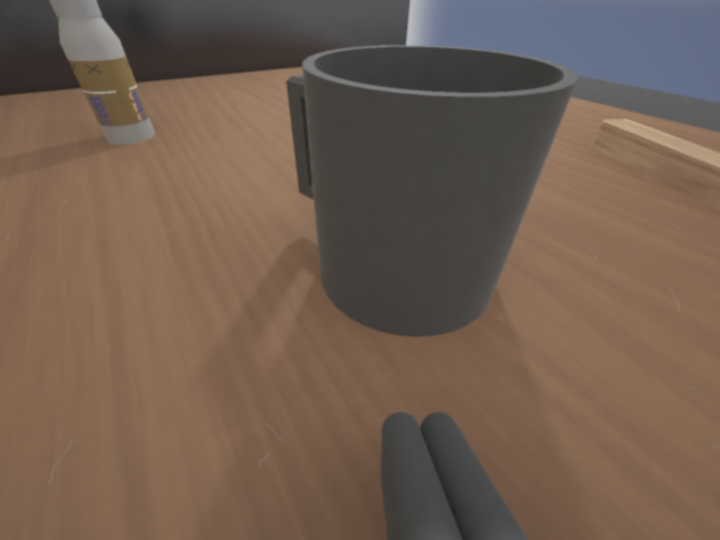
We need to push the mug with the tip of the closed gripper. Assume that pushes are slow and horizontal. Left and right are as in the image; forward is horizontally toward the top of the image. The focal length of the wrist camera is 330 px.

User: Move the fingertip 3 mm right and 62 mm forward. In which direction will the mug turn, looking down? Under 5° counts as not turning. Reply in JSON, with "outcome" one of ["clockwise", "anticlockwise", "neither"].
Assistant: {"outcome": "neither"}

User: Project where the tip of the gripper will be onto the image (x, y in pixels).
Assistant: (404, 290)

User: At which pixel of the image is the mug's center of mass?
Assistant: (403, 198)

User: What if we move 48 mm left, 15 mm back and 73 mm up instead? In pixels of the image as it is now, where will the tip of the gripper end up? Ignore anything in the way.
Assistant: (13, 301)

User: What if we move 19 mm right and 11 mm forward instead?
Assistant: (475, 411)

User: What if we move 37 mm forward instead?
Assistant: (403, 341)
